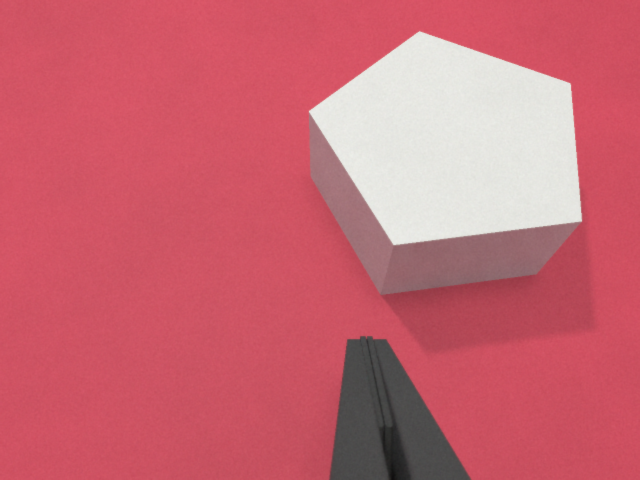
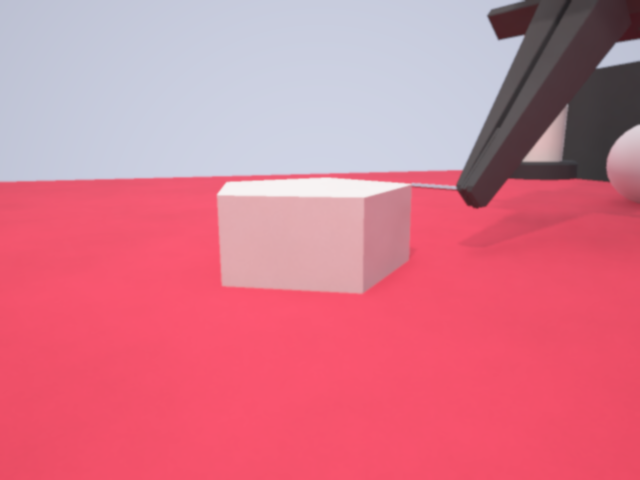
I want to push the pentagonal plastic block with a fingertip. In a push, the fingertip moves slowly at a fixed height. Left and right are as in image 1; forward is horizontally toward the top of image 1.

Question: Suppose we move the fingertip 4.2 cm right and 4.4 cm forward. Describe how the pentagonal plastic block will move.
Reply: It slides, and turns counterclockwise by about 25° (seen from above).

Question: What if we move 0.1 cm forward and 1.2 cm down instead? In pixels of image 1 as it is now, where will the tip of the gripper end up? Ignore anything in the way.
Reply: (361, 371)

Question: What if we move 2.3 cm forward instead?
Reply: (361, 267)

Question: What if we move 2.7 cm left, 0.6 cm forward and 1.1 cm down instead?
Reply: (249, 352)
